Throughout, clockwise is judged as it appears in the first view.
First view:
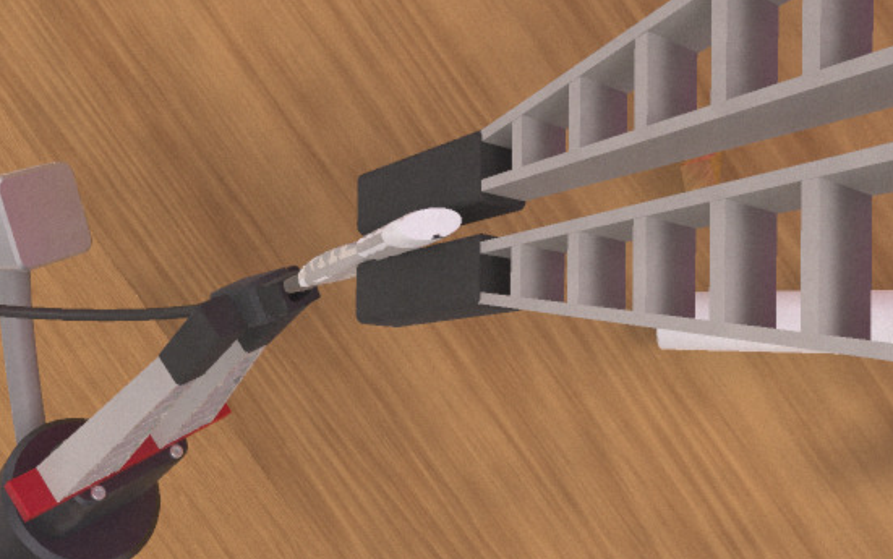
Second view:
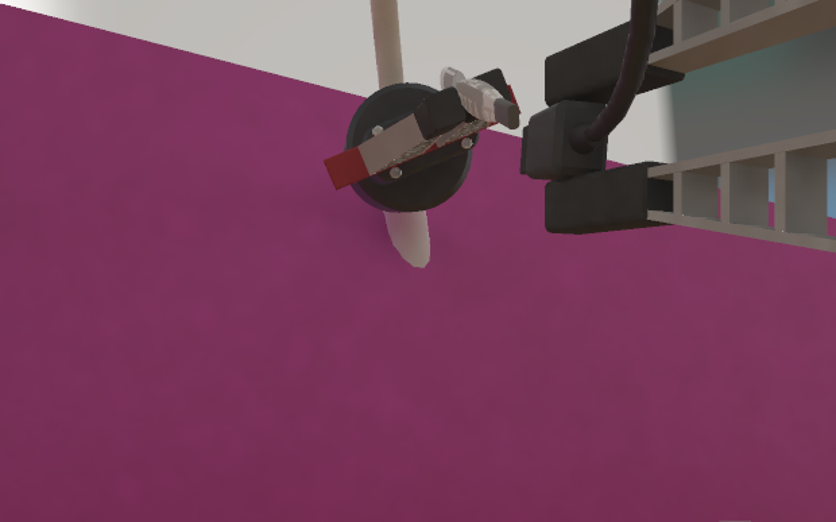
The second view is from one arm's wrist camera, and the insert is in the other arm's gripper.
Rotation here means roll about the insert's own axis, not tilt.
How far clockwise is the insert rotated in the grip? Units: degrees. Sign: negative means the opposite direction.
-12
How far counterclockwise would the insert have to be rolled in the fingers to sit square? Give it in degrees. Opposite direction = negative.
-12
